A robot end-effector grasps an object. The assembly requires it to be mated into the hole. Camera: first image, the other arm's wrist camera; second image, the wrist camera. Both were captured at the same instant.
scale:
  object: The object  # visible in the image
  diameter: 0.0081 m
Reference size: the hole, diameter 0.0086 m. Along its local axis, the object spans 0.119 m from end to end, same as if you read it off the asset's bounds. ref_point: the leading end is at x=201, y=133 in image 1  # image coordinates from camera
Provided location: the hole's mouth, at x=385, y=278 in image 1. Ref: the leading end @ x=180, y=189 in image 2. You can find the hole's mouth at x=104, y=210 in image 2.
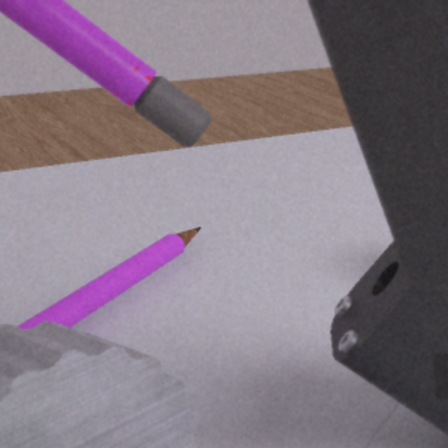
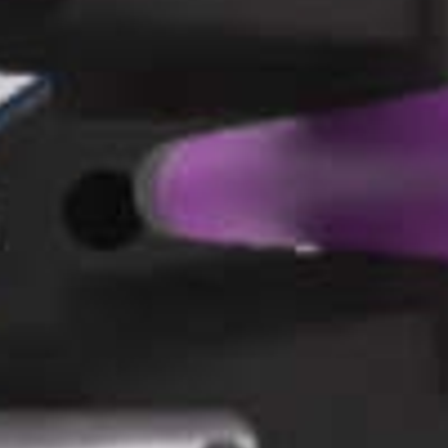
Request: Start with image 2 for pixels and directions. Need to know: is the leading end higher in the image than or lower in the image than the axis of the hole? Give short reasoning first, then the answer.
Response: Leading end at x=180, y=189, hole at x=104, y=210
Gap along the axis ≈ 44.6 mm
Pushed straight in, it lands at x=103, y=194
Its miss has a component of 16.3 px up in the image
Scale that way ≈ 9.56 px/mm
Offset = 16.3 / 9.56 = 1.7 mm
Final answer: Higher
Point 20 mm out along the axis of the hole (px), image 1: x=307, y=219
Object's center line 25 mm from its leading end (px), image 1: x=74, y=38
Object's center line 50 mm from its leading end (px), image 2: x=332, y=180
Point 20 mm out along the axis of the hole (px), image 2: x=134, y=210
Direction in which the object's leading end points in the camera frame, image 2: [-0.27, 0.05, 0.96]
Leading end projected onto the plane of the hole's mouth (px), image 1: x=387, y=272
